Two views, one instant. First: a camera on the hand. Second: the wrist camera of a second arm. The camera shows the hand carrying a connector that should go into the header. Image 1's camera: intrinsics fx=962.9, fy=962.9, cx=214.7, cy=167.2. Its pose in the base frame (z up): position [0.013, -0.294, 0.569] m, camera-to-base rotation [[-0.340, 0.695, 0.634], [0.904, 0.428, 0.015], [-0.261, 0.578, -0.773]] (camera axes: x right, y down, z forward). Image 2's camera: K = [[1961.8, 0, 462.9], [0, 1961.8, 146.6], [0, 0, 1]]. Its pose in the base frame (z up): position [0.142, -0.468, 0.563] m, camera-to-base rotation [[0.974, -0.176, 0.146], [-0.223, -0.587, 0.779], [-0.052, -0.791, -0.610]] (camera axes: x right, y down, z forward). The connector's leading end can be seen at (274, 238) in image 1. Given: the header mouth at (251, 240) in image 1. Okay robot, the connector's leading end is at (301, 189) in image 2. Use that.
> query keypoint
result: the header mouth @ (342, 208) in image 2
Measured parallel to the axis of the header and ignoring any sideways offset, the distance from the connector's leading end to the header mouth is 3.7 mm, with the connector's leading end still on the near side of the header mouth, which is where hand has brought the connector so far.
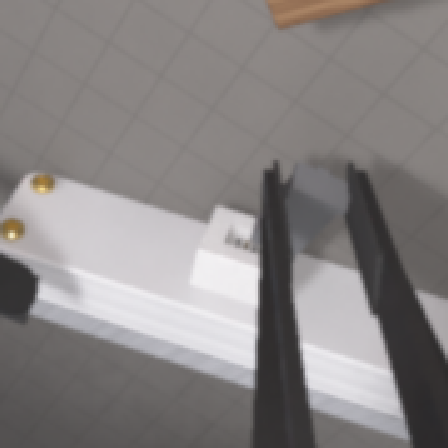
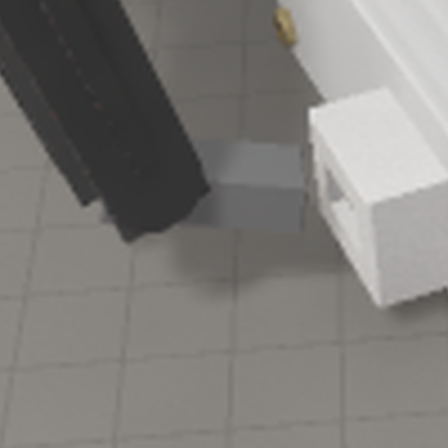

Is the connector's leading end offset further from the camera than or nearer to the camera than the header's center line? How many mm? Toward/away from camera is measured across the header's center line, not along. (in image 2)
further, 3 mm

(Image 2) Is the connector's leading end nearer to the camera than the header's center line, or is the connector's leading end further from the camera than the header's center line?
further

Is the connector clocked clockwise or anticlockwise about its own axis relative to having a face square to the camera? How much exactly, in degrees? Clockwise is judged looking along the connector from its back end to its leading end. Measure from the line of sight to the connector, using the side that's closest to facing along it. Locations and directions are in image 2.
clockwise, 30°

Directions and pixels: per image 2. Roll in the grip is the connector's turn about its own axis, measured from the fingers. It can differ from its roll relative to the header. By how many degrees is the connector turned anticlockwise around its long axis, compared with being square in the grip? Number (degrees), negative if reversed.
-14

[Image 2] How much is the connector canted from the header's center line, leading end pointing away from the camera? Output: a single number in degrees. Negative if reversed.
-3

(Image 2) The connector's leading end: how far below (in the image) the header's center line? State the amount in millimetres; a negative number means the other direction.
-4

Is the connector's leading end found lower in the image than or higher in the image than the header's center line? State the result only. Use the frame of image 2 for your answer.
higher
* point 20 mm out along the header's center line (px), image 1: (269, 174)
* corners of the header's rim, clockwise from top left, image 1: (231, 223), (279, 238), (272, 258), (223, 243)
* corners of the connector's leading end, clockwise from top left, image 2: (301, 146), (308, 189), (301, 233), (294, 189)
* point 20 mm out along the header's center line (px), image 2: (191, 255)
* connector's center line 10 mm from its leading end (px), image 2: (223, 183)
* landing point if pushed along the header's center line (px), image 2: (328, 181)
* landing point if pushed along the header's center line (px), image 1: (270, 250)

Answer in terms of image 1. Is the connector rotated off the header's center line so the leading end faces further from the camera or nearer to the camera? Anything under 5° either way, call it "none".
further
